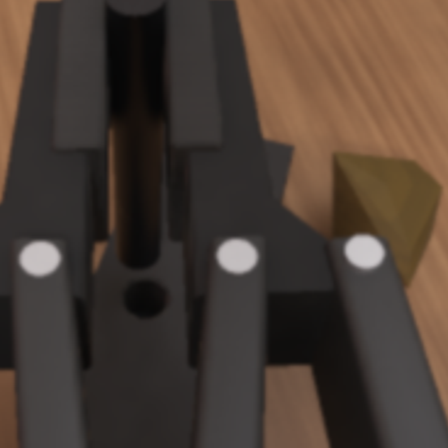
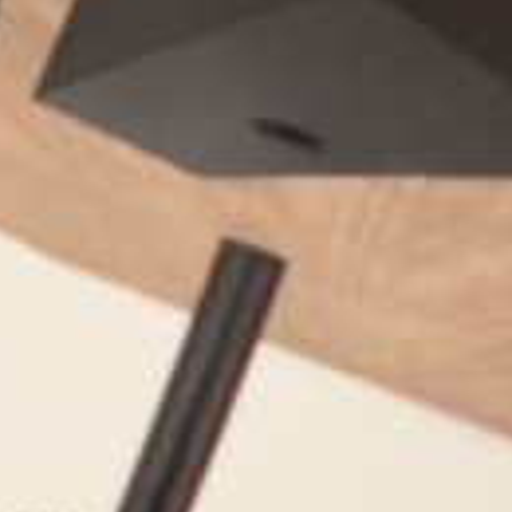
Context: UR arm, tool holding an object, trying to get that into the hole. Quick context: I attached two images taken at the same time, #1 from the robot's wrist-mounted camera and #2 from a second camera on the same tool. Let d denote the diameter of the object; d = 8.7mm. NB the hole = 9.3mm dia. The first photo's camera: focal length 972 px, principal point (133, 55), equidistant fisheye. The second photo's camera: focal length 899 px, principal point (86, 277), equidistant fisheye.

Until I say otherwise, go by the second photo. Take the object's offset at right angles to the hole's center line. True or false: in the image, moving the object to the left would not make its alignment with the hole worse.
True

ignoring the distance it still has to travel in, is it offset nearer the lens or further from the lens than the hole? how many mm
further from the lens, 3 mm

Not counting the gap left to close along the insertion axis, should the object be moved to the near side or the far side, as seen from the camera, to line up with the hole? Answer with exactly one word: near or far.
near
